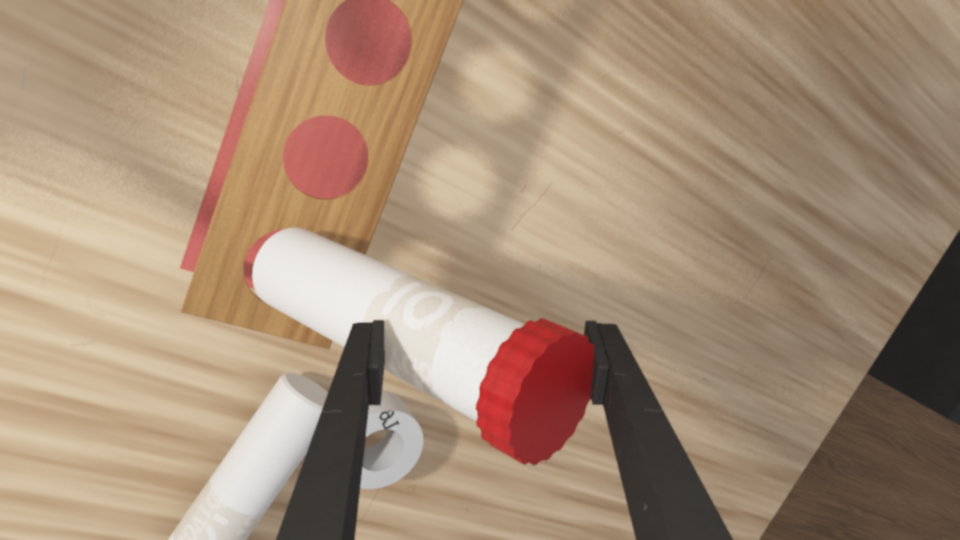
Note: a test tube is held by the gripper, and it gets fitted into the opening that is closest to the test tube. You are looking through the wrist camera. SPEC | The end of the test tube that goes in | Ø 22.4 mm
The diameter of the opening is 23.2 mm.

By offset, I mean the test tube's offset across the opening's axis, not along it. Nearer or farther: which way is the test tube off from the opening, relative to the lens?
Nearer
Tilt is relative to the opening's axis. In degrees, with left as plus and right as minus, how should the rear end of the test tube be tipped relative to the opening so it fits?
+28.3°
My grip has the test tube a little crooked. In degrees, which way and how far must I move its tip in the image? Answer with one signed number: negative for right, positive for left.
-28.3°
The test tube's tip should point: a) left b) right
b
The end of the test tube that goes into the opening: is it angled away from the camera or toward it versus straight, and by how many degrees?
Toward the camera, 8.7°
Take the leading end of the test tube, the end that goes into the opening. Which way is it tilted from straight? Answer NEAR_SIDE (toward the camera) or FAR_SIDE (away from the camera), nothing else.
NEAR_SIDE
